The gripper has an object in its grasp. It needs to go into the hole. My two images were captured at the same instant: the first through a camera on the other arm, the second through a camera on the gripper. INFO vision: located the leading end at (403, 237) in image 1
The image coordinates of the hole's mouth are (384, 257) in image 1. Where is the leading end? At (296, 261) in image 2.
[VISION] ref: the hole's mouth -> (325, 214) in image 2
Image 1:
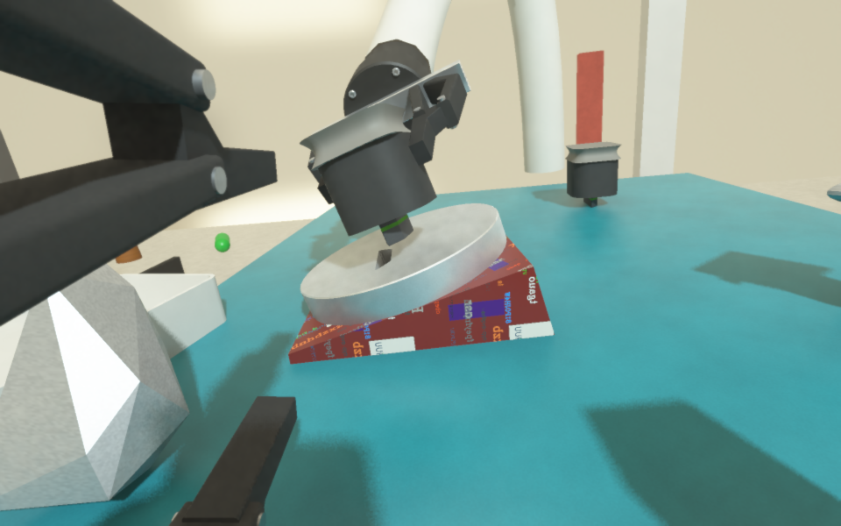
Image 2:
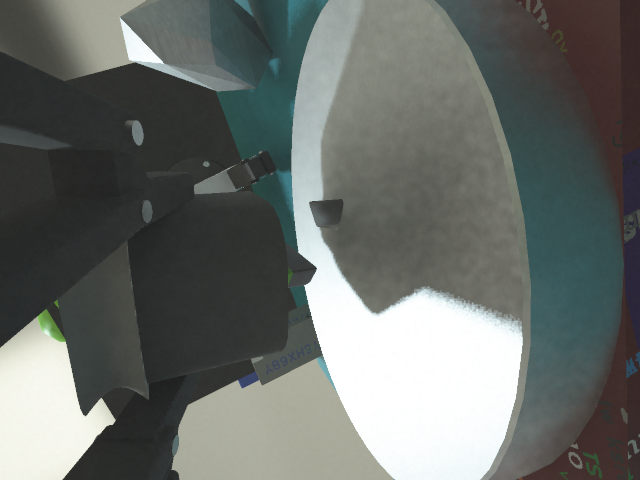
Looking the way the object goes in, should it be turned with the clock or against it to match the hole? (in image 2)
Against it
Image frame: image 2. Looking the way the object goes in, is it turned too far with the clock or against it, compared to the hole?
With it
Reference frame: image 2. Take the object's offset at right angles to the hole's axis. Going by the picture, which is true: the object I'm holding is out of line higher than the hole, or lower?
lower
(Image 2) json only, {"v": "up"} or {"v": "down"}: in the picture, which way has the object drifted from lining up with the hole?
{"v": "down"}
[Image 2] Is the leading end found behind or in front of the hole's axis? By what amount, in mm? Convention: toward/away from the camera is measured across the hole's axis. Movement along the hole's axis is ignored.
behind, 10.2 mm
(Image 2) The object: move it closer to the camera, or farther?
Closer
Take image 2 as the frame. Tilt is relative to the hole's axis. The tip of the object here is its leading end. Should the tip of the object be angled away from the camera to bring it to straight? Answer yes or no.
no
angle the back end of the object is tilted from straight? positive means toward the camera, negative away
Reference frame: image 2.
+7.8°
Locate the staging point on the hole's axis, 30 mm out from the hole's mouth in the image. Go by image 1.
(364, 209)
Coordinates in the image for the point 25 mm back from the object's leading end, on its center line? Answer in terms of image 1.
(385, 195)
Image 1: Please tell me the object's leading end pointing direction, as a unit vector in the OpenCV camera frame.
[0.38, 0.91, 0.17]
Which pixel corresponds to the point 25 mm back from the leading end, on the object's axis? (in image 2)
(224, 272)
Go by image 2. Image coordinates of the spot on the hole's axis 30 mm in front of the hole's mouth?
(232, 225)
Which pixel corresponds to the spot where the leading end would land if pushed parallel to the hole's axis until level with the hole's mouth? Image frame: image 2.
(322, 257)
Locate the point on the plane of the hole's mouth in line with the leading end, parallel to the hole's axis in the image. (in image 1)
(409, 252)
